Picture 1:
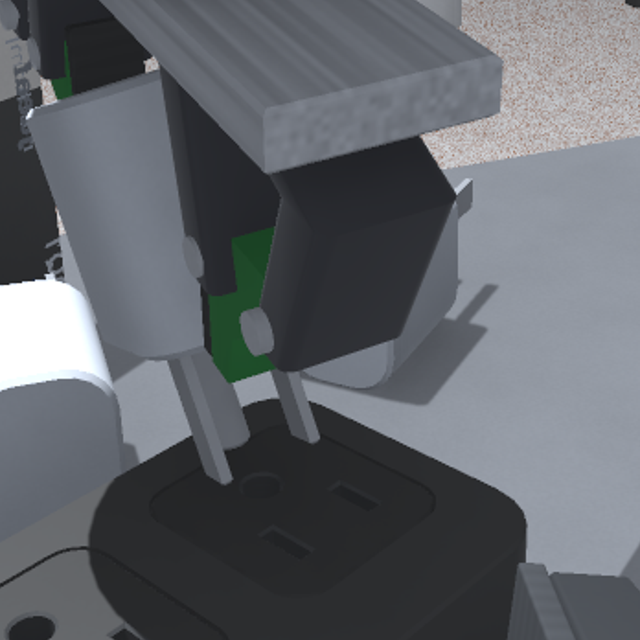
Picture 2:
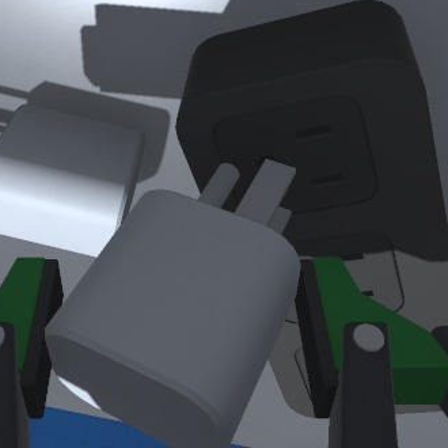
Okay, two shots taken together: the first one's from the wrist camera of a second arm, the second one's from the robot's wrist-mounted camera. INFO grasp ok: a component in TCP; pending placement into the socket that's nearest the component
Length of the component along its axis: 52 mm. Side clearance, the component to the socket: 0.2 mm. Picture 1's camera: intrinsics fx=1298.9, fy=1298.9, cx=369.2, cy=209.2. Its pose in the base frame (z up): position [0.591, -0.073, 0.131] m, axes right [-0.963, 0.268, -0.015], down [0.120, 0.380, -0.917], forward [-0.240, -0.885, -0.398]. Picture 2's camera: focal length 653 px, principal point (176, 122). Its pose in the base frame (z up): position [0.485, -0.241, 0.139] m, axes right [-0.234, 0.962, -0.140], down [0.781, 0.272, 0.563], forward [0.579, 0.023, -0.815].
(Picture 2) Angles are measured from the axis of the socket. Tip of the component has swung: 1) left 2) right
2
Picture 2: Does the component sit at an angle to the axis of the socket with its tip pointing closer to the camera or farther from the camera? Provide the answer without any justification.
Closer
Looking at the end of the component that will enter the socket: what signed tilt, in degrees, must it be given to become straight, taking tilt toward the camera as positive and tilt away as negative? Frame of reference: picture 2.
-7°
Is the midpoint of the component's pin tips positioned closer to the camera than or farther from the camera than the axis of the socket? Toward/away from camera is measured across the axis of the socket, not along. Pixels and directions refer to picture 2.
Farther
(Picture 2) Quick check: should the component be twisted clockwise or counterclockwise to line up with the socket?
counterclockwise
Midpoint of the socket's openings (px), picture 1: (292, 502)
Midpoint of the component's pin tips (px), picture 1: (250, 451)
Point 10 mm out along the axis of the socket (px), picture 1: (289, 437)
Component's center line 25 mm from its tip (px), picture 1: (190, 276)
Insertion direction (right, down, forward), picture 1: [0.01, 0.92, 0.40]
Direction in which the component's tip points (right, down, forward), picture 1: [0.29, 0.94, 0.16]
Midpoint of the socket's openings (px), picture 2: (295, 161)
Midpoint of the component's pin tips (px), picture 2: (256, 178)
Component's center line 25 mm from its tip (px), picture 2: (203, 269)
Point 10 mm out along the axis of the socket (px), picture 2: (296, 192)
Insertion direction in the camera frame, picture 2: [0.14, -0.56, 0.81]
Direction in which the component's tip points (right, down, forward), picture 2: [0.46, -0.61, 0.65]
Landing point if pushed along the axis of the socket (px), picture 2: (256, 166)
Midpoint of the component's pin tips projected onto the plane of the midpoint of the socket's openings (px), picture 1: (251, 476)
